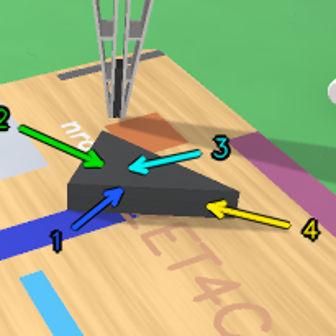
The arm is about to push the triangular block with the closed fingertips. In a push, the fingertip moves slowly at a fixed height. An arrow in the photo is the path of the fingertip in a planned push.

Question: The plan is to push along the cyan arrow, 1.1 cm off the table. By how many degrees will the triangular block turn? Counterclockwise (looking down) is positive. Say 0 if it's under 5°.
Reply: 15

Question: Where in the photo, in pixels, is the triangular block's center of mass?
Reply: (133, 180)

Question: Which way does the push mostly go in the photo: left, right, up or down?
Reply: left

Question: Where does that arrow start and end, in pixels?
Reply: From (198, 153) to (131, 167)
